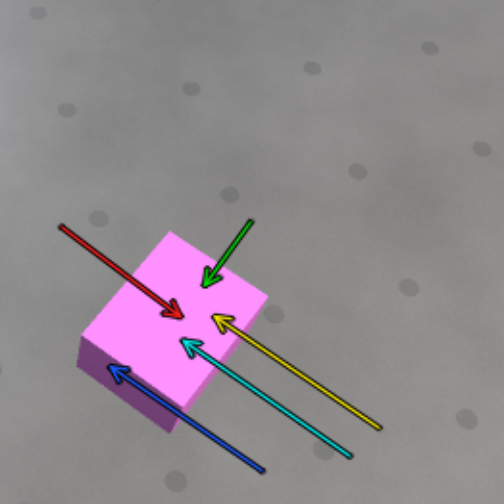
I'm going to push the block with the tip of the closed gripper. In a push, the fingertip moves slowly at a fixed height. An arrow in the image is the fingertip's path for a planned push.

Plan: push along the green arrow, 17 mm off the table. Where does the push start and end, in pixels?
From [250, 221] to [204, 285]

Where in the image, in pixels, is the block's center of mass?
[169, 332]

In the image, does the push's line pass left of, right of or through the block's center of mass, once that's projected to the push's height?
Through it

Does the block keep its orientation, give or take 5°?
Yes.
